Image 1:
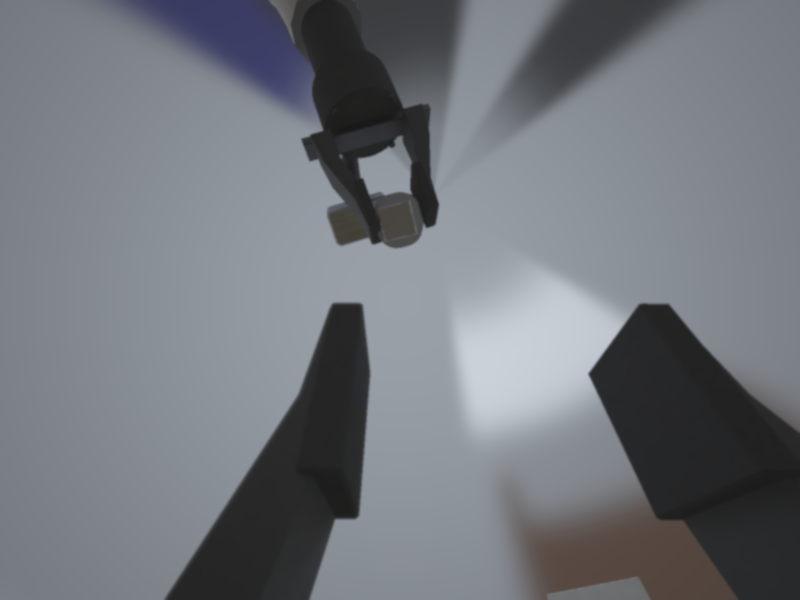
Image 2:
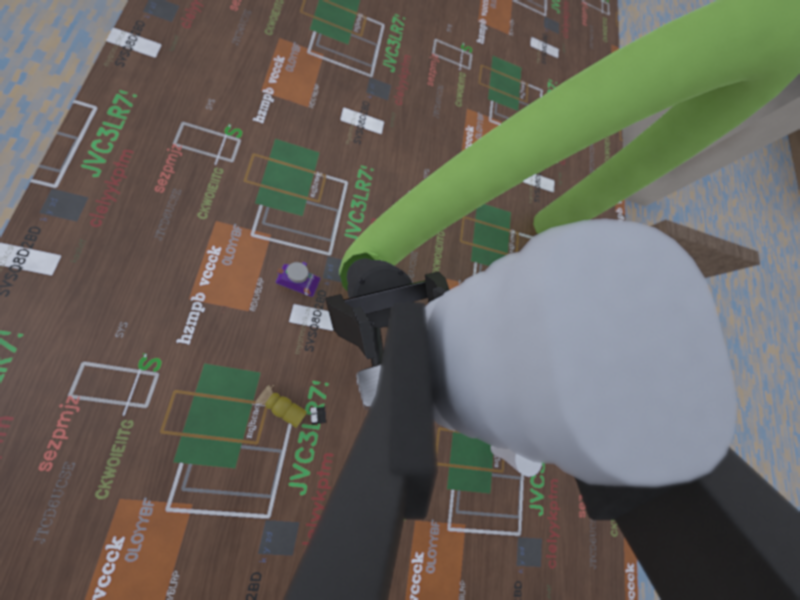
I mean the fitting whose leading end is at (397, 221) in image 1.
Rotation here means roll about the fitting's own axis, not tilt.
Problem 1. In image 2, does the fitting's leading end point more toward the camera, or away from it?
away
